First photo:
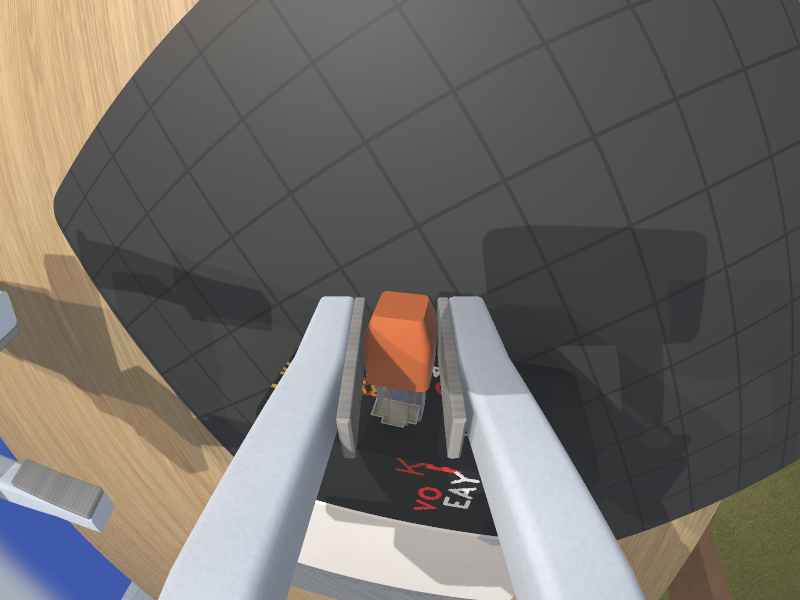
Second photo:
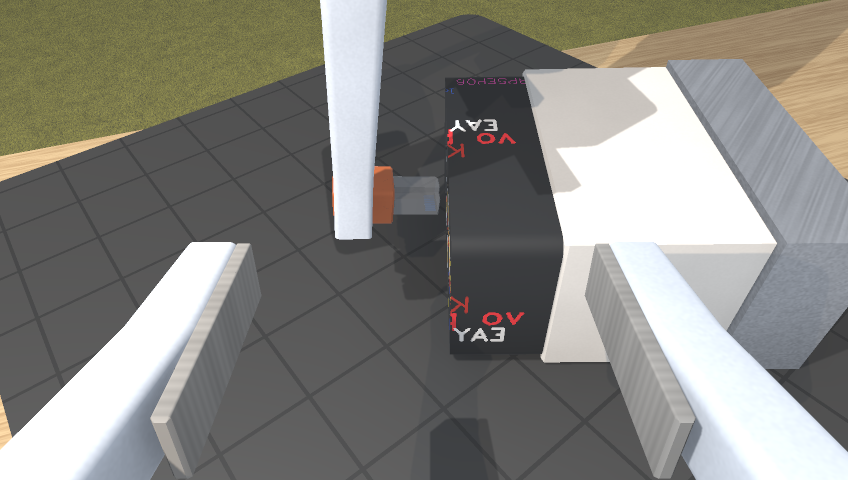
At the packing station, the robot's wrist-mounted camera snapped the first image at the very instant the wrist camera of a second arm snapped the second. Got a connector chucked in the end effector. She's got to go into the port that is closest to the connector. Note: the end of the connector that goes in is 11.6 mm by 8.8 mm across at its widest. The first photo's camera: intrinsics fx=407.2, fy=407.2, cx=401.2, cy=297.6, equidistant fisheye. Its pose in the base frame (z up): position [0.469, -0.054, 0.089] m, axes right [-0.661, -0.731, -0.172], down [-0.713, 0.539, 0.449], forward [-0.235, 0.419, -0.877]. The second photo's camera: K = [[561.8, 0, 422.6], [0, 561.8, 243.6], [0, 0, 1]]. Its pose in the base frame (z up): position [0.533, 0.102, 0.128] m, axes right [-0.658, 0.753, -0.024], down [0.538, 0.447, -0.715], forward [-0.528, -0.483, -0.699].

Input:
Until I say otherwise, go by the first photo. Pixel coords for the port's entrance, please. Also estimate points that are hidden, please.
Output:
(396, 410)

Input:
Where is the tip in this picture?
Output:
(401, 409)

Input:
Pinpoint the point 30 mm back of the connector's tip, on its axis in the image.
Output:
(401, 321)

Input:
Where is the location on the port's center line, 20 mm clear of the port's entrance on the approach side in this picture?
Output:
(405, 354)

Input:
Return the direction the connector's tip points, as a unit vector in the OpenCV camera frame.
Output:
[0.00, 0.83, 0.55]

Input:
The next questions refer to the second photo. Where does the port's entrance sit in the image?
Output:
(448, 205)

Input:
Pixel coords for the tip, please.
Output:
(437, 195)

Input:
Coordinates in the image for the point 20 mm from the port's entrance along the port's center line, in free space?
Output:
(388, 206)

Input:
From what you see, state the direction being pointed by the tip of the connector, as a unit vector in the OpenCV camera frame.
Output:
[0.99, -0.01, 0.13]

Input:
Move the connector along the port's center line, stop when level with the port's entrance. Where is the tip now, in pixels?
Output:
(447, 195)

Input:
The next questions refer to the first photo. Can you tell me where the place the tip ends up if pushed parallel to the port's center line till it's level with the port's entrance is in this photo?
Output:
(400, 418)

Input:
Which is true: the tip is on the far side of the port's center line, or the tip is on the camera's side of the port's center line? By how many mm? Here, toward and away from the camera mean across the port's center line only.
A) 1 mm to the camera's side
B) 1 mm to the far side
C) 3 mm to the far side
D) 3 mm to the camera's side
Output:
D

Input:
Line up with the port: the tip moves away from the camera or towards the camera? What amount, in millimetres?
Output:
Away, 3 mm

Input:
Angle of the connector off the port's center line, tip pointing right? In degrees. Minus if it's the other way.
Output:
7

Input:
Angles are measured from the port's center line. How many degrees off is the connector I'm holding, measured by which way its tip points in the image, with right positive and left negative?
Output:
7°

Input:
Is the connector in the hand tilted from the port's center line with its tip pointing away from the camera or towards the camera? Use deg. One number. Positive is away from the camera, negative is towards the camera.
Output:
6

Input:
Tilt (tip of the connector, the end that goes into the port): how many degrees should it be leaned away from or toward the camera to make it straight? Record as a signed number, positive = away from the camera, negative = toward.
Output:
-6°
